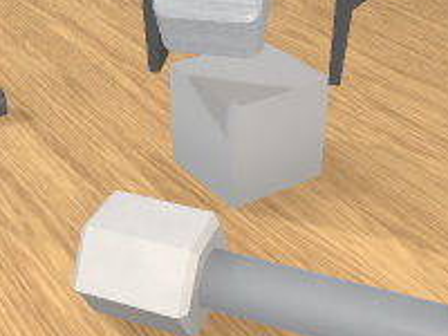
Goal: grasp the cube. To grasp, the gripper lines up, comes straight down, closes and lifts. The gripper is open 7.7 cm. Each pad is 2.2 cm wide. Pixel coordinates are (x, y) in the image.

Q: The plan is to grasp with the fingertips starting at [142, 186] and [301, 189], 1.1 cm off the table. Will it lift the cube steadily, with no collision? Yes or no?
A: No
